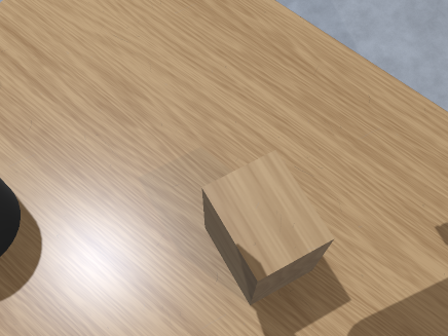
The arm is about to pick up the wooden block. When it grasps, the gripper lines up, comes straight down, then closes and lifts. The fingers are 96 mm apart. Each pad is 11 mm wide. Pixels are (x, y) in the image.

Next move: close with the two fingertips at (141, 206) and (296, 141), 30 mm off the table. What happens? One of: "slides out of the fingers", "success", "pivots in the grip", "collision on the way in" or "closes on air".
closes on air
